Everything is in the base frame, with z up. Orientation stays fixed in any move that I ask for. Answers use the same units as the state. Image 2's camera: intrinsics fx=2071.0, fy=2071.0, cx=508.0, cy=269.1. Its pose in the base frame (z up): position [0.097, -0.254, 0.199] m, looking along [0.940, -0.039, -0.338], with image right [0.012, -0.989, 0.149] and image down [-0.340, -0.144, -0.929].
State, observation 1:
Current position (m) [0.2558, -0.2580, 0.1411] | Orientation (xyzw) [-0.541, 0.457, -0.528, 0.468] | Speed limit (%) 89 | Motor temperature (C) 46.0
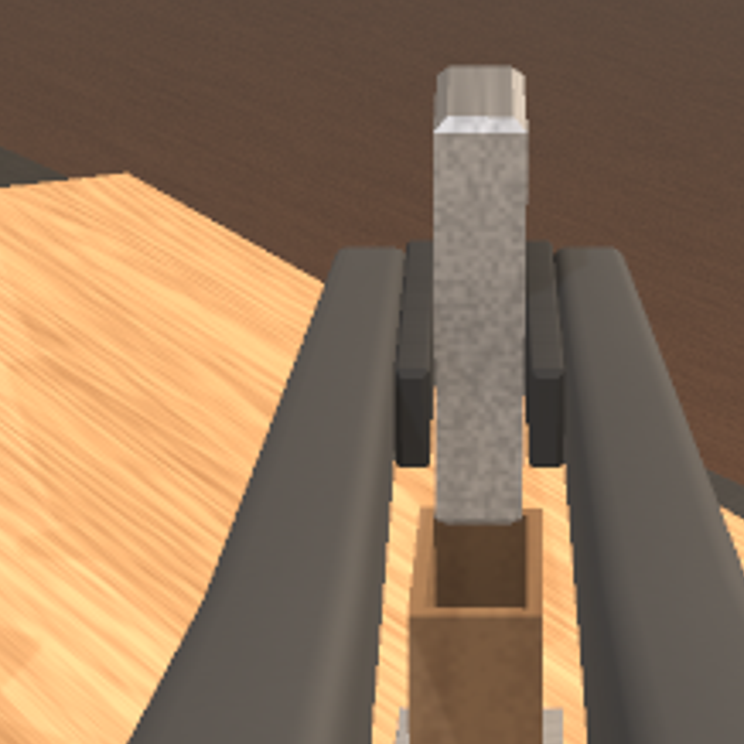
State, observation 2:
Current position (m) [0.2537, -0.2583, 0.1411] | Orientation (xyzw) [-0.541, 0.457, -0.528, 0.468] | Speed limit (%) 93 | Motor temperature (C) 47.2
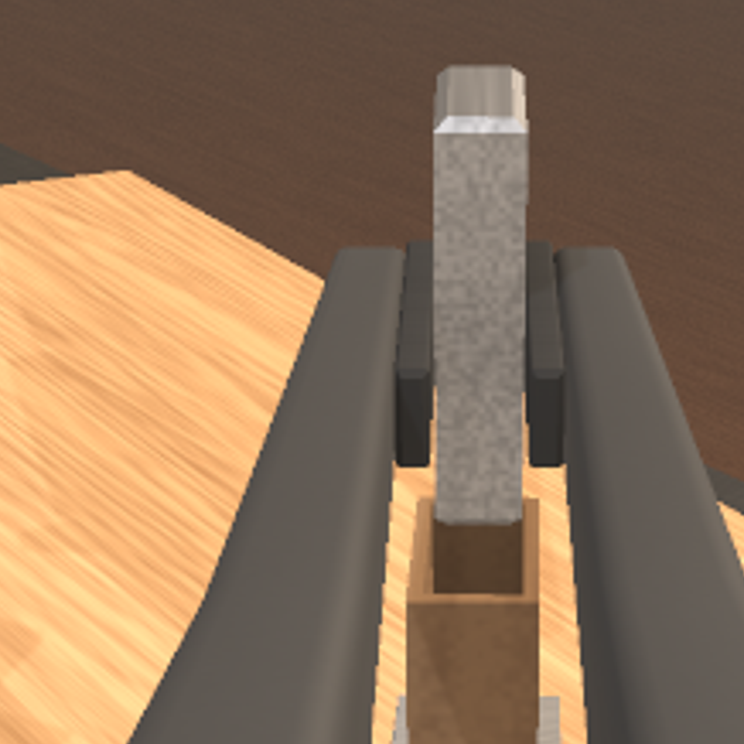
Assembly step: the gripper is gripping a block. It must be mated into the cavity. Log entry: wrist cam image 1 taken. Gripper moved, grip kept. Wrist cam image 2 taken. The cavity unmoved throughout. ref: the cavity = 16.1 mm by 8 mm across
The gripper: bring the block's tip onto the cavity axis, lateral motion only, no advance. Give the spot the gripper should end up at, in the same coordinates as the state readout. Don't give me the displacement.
[0.2556, -0.2580, 0.1411]

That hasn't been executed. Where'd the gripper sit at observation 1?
[0.2558, -0.2580, 0.1411]

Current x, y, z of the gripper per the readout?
[0.2537, -0.2583, 0.1411]

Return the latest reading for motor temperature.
47.2 C

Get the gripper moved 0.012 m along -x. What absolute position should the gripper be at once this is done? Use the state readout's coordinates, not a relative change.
[0.2417, -0.2583, 0.1411]
